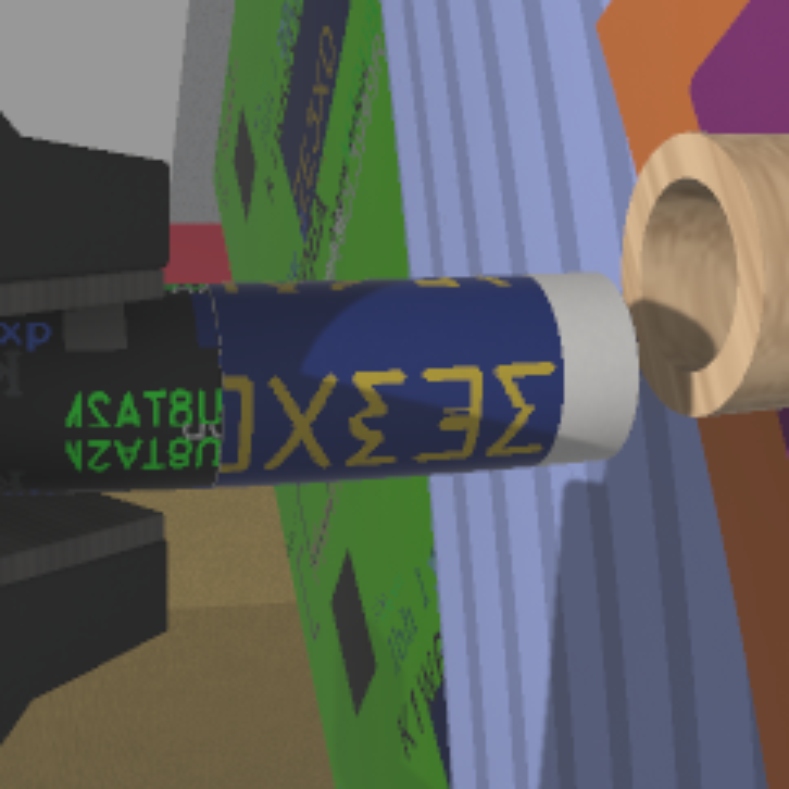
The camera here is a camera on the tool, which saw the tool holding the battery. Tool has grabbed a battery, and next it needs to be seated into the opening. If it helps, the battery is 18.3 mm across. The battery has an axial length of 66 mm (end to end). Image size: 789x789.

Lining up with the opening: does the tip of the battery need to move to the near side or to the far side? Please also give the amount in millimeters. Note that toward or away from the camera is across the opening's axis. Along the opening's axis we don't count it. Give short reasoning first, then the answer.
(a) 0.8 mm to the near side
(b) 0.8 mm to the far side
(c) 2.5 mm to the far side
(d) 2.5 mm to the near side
Tip at (598, 366), opening at (686, 275)
Gap along the axis ≈ 8.9 mm
Pushed straight in, it lands at (677, 360)
Its miss has a component of 12.3 px to the far side
Scale that way ≈ 5.02 px/mm
Offset = 12.3 / 5.02 = 2.5 mm
Answer: d
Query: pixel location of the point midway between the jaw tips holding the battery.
(82, 386)
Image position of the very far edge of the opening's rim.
(640, 280)
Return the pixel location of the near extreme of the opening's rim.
(737, 268)
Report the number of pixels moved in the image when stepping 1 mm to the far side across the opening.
5.1
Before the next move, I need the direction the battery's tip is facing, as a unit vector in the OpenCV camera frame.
[0.98, 0.00, 0.19]
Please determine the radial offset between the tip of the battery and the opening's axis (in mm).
8.7
